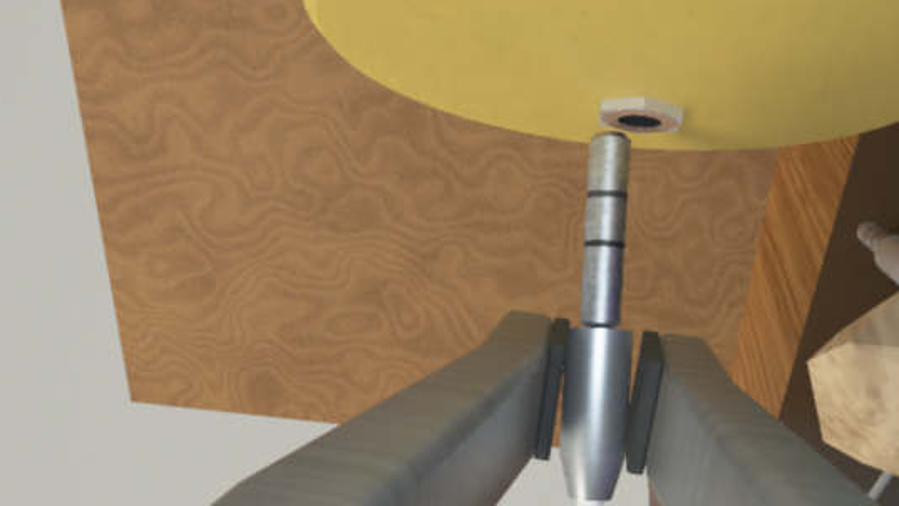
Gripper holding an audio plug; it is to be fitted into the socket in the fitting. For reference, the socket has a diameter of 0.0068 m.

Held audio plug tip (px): [610, 134]
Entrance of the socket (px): [639, 121]
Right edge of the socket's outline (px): [661, 123]
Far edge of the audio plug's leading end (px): [610, 137]
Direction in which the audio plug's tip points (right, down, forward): [0.05, -0.99, -0.09]
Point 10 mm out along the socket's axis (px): [632, 187]
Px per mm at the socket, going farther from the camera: 1.9
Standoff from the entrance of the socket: 1.8 mm
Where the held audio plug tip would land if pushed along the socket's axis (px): [612, 122]

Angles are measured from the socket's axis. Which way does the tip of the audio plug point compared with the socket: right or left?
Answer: Left

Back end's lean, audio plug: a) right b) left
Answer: a

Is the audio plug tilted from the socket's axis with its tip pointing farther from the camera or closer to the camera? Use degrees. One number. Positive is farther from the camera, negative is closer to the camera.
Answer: -3

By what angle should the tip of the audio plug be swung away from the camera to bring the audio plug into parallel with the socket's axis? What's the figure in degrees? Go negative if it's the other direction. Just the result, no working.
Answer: 3

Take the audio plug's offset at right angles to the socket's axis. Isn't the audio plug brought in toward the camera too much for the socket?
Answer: No
